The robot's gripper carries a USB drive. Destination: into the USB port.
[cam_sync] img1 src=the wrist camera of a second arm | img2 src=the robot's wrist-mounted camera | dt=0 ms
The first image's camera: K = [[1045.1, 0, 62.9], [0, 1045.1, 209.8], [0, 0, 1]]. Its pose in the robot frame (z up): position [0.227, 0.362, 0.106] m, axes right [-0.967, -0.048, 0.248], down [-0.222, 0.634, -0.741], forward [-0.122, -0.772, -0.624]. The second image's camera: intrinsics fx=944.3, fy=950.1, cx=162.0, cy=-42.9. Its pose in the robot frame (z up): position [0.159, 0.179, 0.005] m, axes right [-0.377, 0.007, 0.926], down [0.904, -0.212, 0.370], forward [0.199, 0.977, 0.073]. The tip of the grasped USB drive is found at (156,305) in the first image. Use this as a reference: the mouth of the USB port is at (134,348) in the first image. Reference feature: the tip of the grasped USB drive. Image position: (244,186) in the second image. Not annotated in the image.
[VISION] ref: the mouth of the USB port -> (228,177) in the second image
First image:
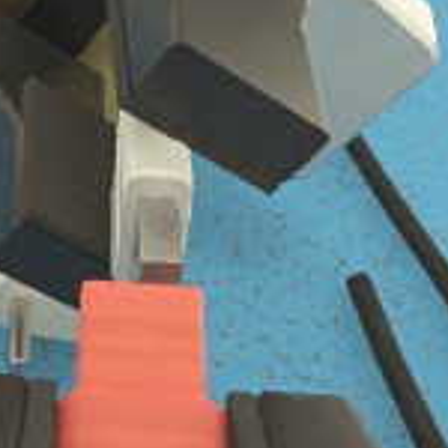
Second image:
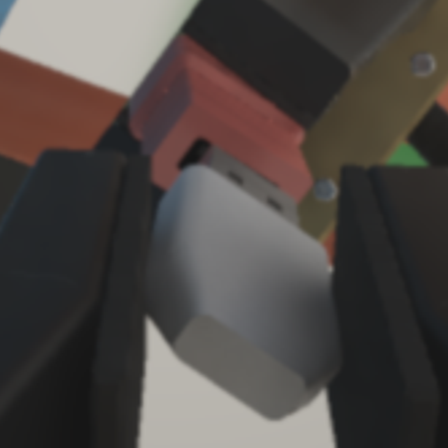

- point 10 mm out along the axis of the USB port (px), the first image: (135,277)
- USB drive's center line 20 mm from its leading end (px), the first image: (149,201)
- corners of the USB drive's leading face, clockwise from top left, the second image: (213,142), (297,200), (274,229), (191,172)
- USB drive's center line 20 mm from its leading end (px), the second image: (241,269)
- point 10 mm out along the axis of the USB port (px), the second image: (237,217)
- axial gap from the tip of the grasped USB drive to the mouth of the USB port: 6 mm
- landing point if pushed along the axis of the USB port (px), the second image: (238,162)
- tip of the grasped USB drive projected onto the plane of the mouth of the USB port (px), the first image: (157,350)

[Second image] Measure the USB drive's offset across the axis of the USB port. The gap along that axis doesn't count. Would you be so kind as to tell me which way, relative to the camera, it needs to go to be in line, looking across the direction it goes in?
Away from the camera

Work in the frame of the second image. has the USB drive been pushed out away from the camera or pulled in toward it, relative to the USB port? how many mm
pulled in toward the camera, 2 mm

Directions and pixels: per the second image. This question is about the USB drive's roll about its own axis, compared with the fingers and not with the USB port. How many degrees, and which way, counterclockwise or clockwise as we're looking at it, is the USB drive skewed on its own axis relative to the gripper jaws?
32.0 degrees clockwise

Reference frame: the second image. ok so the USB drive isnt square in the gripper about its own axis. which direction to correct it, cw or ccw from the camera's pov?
ccw

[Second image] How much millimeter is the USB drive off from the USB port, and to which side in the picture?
2 mm to the right

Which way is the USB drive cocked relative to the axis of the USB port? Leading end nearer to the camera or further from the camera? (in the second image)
further

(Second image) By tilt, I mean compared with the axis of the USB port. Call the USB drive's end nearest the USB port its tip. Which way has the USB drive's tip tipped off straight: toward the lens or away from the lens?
Away from the lens, by 5.3°.

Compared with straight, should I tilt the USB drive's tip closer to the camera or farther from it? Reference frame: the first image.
Farther from the camera.

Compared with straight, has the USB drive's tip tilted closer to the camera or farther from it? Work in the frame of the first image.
Closer to the camera.

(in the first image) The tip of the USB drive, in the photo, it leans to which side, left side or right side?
right

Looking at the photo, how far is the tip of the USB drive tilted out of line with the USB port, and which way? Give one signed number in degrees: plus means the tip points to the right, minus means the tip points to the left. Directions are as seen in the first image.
2.1°
